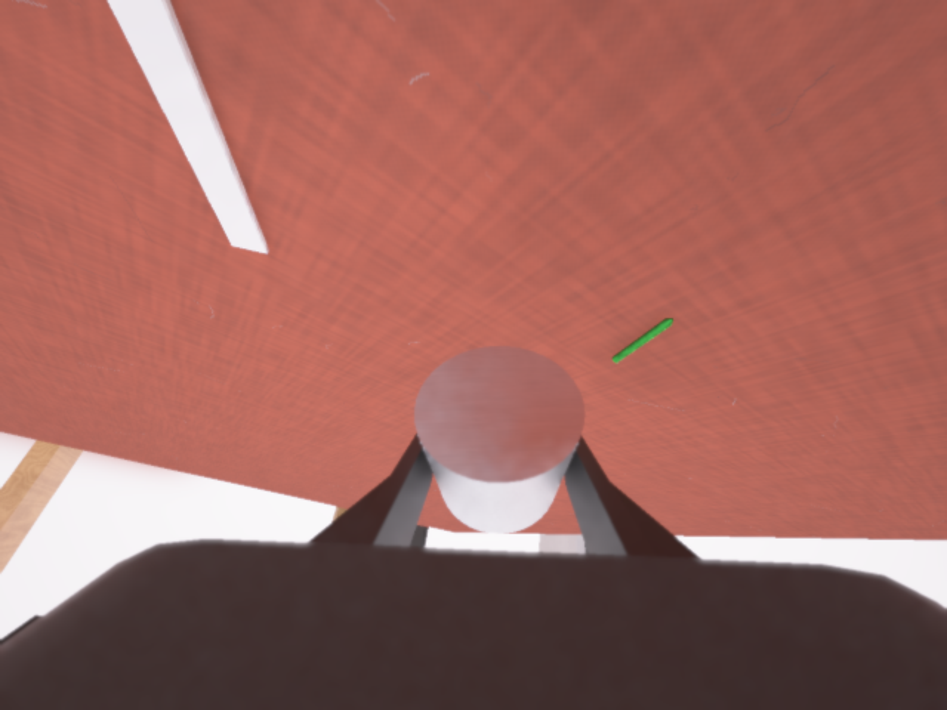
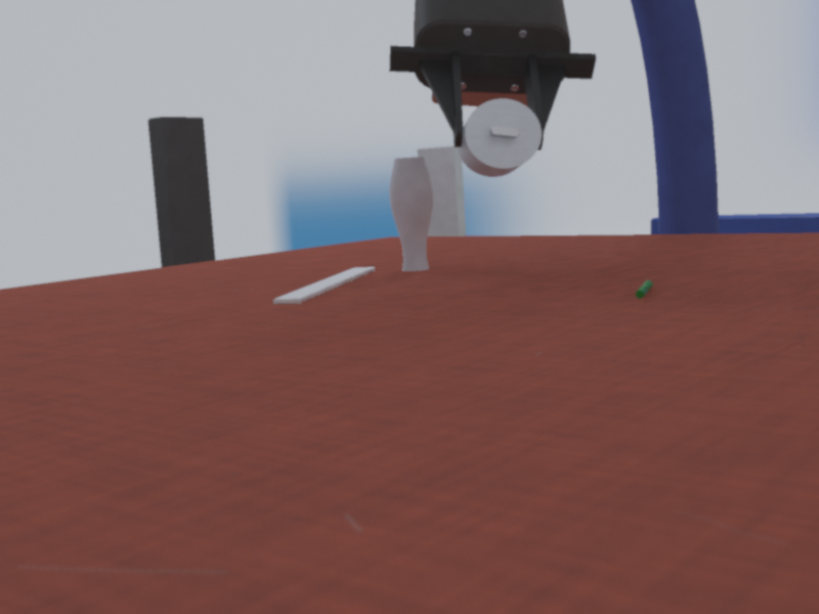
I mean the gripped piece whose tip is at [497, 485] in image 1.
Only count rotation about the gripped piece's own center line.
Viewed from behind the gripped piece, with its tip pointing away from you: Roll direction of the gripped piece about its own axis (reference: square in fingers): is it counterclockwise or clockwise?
counterclockwise

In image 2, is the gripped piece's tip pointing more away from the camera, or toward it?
toward
